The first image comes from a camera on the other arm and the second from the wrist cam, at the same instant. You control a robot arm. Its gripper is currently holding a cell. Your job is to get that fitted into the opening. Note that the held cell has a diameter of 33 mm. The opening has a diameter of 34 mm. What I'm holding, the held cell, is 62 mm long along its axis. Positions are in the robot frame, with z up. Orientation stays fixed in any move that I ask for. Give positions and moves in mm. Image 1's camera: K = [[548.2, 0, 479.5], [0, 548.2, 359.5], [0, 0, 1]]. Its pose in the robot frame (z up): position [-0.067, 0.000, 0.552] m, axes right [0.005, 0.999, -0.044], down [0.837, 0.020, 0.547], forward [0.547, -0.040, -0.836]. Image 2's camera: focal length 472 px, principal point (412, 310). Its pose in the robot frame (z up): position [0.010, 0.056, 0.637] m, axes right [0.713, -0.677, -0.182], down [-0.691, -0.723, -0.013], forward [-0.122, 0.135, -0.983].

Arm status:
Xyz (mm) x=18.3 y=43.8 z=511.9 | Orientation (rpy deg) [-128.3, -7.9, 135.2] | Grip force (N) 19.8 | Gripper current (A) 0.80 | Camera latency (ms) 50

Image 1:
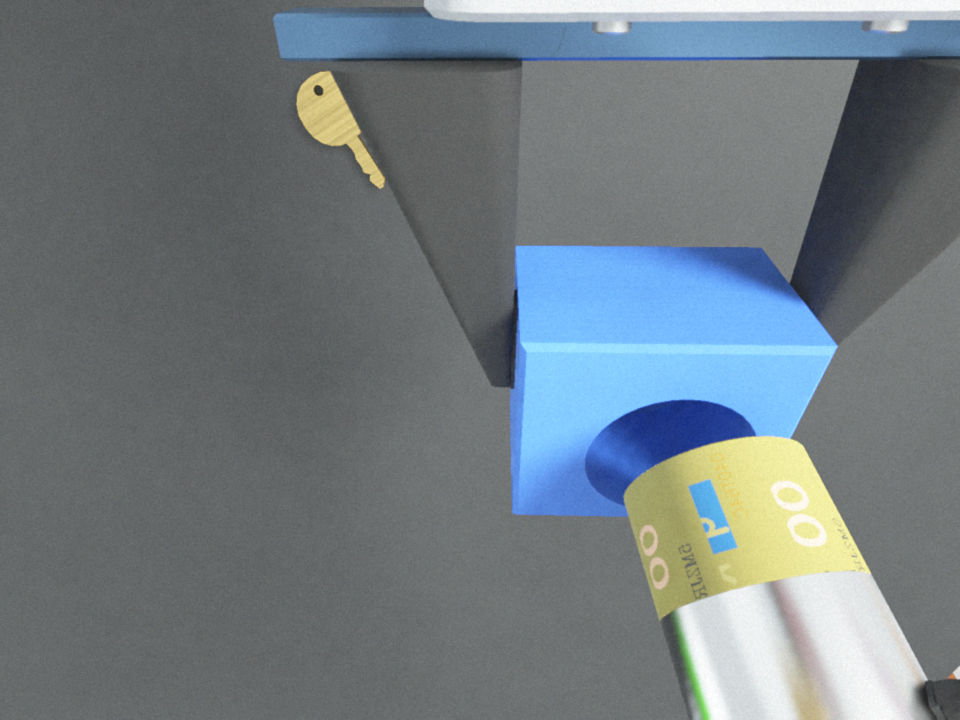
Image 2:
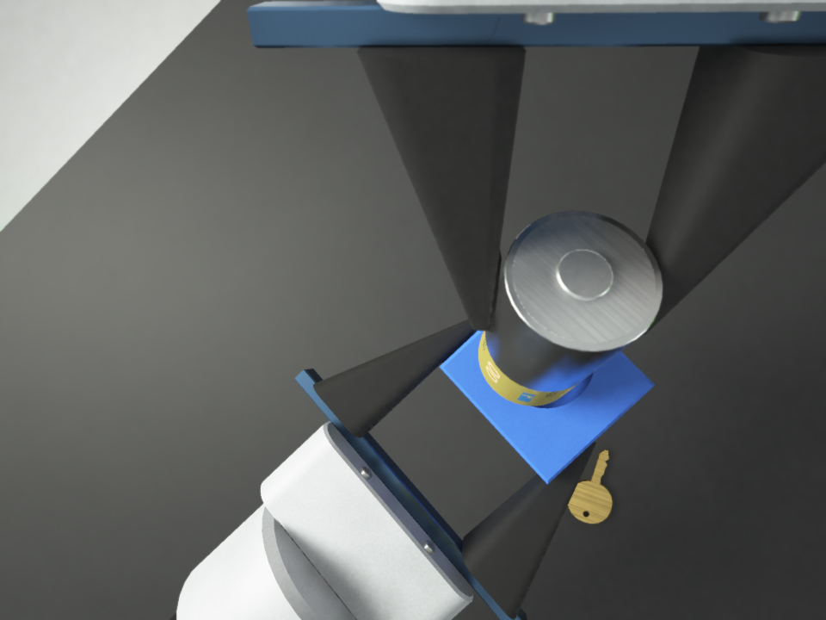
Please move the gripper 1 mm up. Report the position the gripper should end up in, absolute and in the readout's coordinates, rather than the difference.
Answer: x=18.3 y=43.8 z=512.9

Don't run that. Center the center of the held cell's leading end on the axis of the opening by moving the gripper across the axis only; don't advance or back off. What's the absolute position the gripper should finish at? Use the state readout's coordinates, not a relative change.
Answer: x=22.5 y=38.8 z=511.5

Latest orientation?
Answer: [-128.3, -7.9, 135.2]
